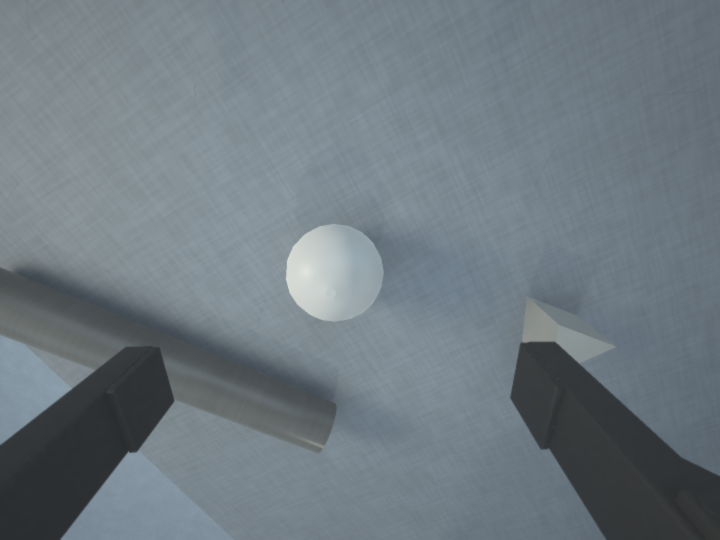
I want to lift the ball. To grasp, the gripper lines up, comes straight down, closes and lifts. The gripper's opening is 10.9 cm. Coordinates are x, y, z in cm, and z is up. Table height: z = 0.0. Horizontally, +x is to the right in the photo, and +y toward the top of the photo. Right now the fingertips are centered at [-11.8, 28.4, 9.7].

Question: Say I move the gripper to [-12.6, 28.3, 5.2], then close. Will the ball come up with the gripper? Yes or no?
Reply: No

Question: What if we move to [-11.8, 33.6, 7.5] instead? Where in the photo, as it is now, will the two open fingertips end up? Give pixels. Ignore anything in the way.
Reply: [172, 197] and [511, 191]

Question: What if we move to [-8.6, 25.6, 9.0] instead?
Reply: [283, 424] and [581, 422]
